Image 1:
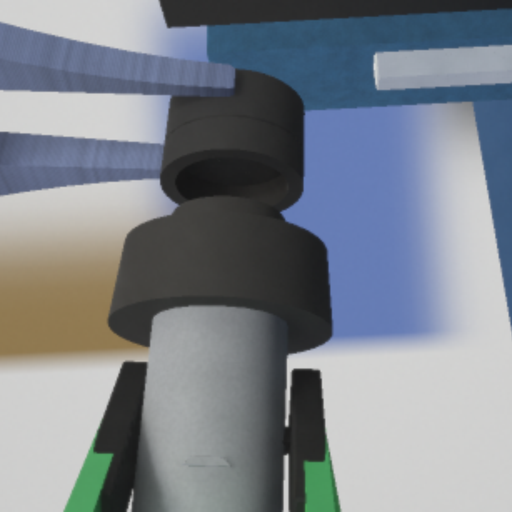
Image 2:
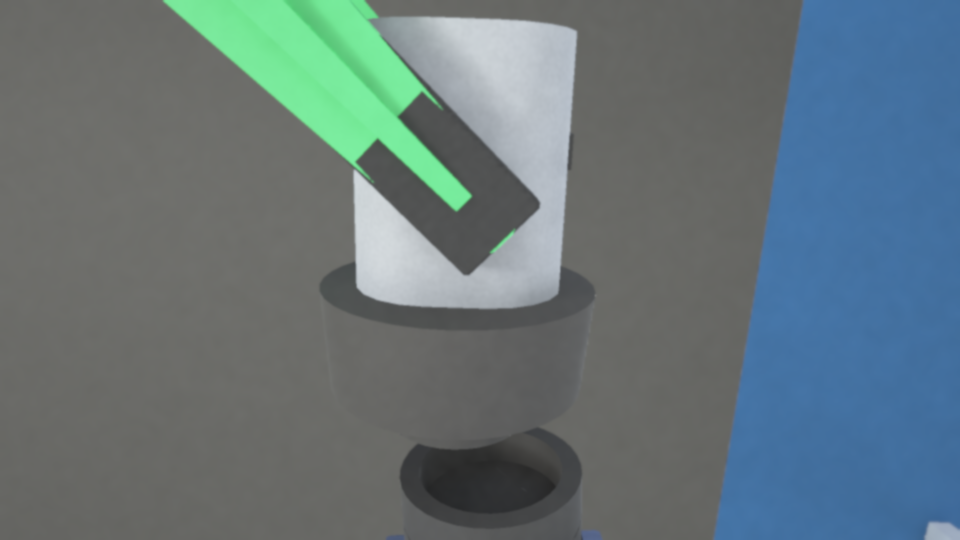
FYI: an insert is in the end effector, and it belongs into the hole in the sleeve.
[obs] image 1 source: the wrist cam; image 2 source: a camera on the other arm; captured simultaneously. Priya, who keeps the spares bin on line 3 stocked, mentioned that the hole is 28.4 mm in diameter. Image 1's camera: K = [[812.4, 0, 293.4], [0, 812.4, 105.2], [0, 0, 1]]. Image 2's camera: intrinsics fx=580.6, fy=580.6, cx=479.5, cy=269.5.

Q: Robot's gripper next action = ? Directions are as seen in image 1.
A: Swing the insert's rear end 4 degrees toward the viewer, pivoting on its tip. Shift the insert 6.4 mm away from the viewer. Then push it straight in.
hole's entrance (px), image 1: [232, 186]
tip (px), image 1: [228, 219]
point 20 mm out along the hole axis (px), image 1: [226, 260]
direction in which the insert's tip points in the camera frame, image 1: [0.02, -0.86, 0.51]
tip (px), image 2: [455, 411]
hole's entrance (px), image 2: [490, 466]
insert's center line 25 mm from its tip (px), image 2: [458, 288]
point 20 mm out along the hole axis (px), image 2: [487, 374]
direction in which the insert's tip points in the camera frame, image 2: [-0.03, 0.96, 0.26]
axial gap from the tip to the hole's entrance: 12.4 mm
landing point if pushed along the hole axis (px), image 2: [458, 466]
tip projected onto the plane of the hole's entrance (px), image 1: [232, 173]
